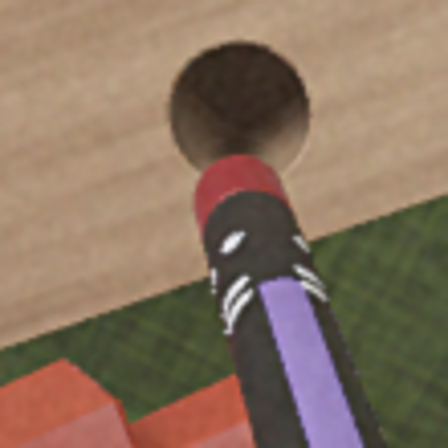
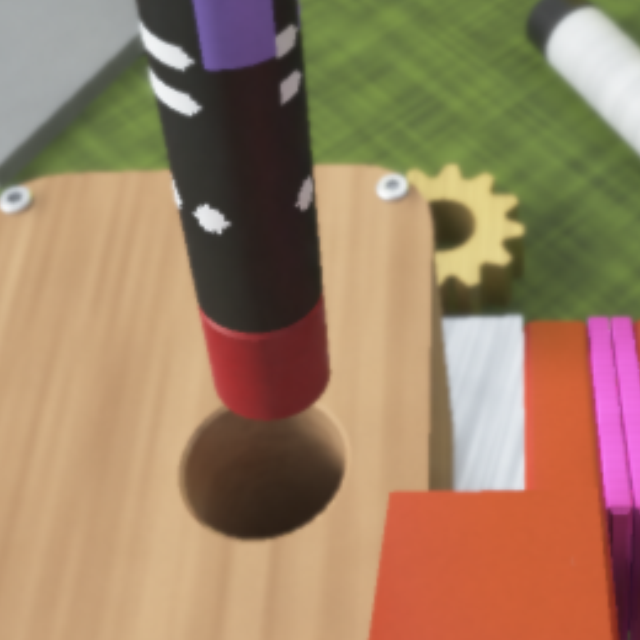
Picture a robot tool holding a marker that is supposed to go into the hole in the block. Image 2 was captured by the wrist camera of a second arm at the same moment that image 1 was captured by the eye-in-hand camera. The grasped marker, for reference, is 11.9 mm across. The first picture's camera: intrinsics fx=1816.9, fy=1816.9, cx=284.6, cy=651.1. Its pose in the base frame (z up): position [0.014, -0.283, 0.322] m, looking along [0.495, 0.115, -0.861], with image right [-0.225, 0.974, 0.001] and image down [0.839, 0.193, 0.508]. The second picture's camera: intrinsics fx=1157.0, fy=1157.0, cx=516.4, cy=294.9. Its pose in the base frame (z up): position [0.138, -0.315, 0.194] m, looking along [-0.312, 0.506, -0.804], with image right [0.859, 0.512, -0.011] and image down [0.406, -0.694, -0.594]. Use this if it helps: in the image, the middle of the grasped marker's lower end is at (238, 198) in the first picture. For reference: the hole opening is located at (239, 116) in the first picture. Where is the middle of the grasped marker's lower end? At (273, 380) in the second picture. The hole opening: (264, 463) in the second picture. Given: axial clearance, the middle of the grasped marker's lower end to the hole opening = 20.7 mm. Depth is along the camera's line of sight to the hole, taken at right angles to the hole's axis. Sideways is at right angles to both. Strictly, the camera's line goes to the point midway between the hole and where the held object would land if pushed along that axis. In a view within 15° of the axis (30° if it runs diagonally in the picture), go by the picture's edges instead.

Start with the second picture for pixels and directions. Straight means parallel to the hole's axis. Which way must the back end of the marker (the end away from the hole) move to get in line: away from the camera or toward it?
Toward it
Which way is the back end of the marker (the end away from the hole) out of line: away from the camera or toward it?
Away from the camera
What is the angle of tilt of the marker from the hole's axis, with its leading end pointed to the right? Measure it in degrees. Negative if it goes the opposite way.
-6.5
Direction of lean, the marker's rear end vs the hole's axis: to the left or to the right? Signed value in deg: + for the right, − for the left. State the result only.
6.5
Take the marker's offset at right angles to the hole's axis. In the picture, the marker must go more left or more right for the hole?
More left
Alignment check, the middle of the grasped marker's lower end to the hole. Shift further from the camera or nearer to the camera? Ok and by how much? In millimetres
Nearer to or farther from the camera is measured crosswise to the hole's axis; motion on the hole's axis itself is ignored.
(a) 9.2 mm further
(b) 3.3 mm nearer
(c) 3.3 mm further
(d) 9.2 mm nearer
c
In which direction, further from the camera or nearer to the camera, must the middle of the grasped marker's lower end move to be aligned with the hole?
further
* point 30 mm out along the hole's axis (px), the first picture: (234, 179)
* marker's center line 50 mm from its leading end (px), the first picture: (289, 354)
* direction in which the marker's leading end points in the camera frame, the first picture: [-0.13, -0.54, 0.83]
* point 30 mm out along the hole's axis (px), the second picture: (208, 318)
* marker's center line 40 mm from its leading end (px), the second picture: (228, 64)
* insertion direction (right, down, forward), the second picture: [0.01, 0.59, 0.80]
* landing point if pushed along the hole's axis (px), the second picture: (304, 473)
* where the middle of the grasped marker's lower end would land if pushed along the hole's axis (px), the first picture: (241, 154)
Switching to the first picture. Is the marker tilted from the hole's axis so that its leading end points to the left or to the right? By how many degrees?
left, 7.4°
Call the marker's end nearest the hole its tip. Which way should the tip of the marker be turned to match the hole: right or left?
Right
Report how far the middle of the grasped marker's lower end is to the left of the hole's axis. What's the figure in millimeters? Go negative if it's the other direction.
-0.2
